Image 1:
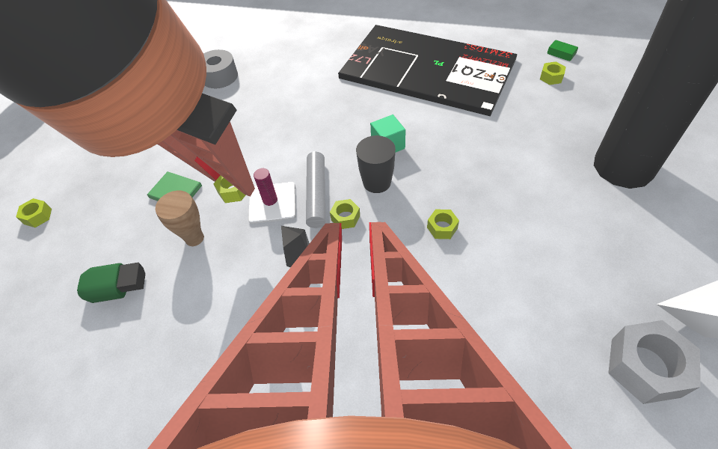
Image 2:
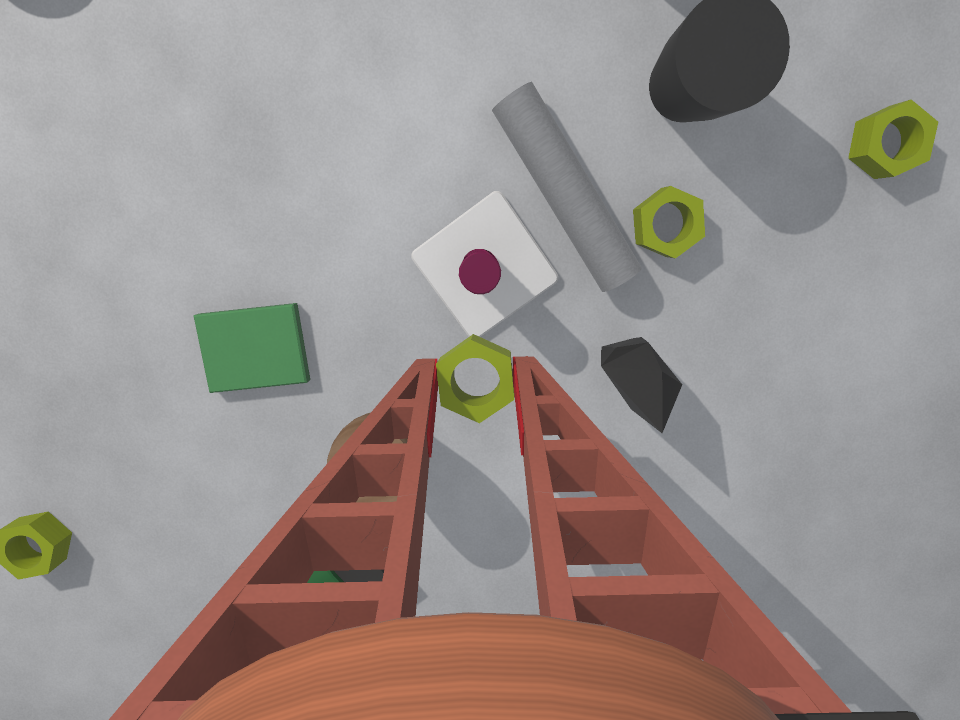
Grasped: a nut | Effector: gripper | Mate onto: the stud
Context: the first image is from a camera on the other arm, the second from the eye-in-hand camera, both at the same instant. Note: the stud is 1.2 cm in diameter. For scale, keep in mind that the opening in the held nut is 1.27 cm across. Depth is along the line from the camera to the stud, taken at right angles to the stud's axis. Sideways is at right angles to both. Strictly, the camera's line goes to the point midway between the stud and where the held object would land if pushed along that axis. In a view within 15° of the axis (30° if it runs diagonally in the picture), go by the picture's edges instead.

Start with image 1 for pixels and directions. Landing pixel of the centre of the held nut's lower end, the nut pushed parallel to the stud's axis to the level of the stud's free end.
(237, 198)

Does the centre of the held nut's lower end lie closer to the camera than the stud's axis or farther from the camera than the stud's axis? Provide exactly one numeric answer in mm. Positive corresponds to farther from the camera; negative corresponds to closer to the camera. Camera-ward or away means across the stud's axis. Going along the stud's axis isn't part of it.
-15

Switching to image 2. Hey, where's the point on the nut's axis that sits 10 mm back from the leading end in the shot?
(475, 381)

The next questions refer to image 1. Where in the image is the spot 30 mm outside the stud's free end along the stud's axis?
(251, 143)

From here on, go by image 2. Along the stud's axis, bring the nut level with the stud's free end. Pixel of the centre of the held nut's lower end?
(477, 367)

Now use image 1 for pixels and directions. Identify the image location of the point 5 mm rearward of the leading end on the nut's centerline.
(232, 186)

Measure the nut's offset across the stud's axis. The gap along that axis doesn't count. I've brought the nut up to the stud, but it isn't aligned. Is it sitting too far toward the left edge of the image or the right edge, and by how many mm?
The left edge, 22 mm

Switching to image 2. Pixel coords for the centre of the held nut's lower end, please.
(477, 373)

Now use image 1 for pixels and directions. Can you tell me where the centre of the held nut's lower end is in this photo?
(234, 191)

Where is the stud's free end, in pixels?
(261, 173)

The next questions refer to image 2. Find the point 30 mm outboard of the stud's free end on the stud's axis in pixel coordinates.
(480, 282)

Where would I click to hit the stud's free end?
(480, 273)

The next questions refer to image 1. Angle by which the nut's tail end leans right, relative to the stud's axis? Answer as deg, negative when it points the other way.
-1

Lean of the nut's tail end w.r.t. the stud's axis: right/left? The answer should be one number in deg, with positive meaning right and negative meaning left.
-1
